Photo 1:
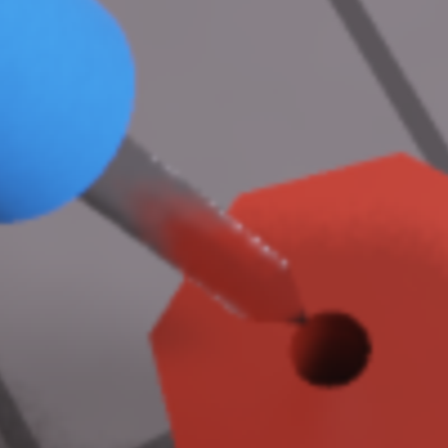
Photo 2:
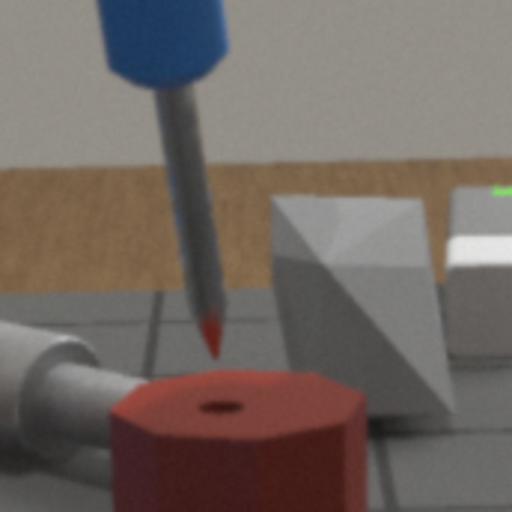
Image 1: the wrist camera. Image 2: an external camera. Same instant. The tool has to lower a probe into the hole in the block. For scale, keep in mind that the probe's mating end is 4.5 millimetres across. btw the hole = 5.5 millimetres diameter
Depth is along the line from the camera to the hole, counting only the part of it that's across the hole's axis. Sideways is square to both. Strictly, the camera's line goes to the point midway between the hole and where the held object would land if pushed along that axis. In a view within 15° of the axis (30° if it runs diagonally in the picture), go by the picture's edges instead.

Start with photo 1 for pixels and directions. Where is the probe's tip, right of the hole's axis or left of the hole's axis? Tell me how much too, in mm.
Left, 0.8 mm
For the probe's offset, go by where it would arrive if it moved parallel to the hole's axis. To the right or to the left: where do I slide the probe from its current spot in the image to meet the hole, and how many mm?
To the right, 0.8 mm
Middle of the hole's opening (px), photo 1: (330, 349)
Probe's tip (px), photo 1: (303, 320)
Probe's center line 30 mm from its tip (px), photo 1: (83, 151)
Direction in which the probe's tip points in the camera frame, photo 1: [0.26, 0.19, 0.95]
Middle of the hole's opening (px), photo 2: (221, 407)
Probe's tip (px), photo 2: (216, 358)
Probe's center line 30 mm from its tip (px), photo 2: (177, 116)
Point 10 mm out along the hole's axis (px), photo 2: (218, 322)
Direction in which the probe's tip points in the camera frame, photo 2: [0.13, 0.89, 0.43]
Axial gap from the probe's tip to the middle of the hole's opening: 6.0 mm
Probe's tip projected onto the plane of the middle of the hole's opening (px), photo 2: (217, 409)
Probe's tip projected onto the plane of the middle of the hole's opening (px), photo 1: (316, 350)
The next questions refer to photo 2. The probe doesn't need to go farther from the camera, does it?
Yes, it does.
